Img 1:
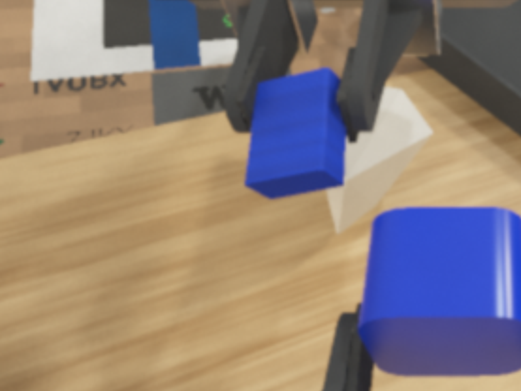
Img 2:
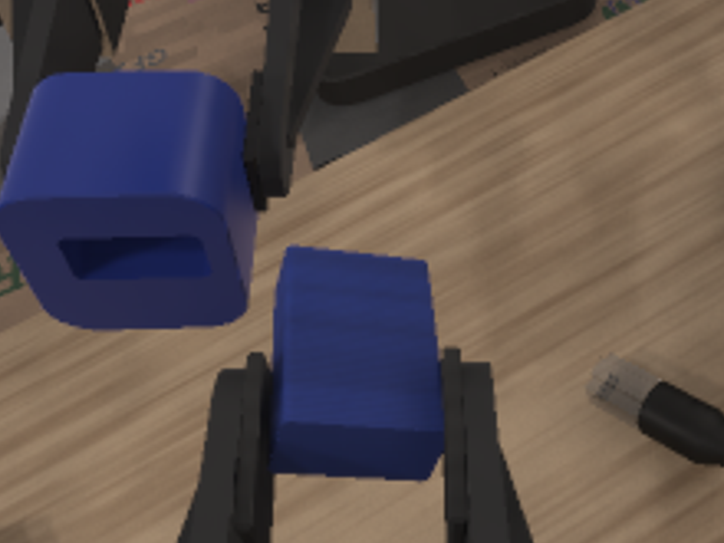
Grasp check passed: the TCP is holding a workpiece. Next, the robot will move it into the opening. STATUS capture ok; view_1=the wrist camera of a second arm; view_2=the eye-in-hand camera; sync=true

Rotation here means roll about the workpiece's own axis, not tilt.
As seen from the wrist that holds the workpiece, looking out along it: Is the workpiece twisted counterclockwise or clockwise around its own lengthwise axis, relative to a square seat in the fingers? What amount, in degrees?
Clockwise, 16 degrees
